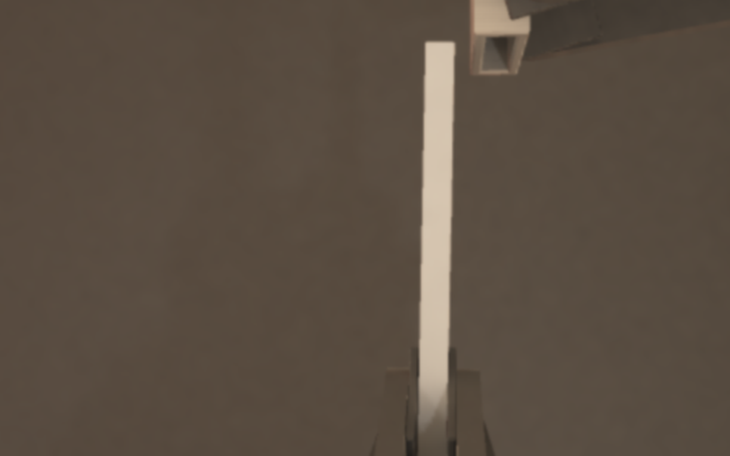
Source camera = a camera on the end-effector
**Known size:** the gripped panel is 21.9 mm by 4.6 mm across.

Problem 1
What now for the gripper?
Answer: Shift the gripped panel 10.1 mm to the right and 1.7 mm further from the camera. Then slide it straight in.
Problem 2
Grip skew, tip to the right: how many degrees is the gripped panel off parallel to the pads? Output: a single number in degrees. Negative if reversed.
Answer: +1
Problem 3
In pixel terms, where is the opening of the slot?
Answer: [497, 56]
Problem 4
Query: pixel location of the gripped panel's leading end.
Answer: [440, 58]
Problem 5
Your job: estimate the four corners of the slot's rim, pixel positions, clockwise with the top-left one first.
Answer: [486, 37], [516, 37], [507, 72], [481, 73]
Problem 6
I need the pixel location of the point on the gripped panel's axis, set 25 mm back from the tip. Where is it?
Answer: [438, 198]
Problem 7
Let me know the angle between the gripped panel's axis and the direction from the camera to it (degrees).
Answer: 76
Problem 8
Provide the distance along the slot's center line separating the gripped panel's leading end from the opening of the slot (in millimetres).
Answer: 0.6
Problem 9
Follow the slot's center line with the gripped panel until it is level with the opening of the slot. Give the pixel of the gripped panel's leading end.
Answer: [440, 55]
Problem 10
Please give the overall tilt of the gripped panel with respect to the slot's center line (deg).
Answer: 2
